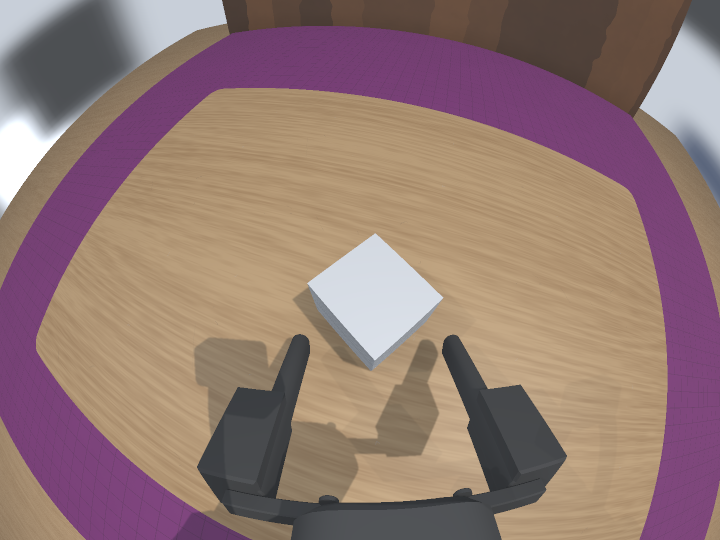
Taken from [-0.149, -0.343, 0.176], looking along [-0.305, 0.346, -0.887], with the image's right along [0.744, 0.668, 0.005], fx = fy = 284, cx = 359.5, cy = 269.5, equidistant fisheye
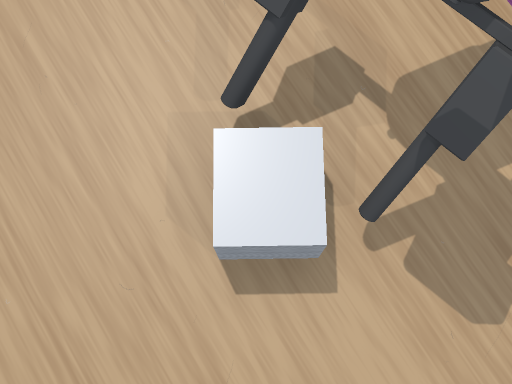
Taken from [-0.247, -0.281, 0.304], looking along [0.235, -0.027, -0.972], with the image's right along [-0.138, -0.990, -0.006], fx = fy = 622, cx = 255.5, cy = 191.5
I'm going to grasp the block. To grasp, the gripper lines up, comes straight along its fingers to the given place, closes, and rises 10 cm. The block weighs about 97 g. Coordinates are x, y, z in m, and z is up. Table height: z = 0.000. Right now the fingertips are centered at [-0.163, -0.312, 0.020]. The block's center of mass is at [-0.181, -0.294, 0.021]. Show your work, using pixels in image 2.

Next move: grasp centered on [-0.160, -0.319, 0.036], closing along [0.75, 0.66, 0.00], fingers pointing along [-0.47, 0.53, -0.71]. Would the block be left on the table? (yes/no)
Open fingertips: [252, 85] and [379, 187]
Their height above the table: 0.036 m
Way in: clear.
The fingers overlap it by 0.007 m from their tips.
They only catch its edge, so the first finger pushes it aside.
Answer: yes
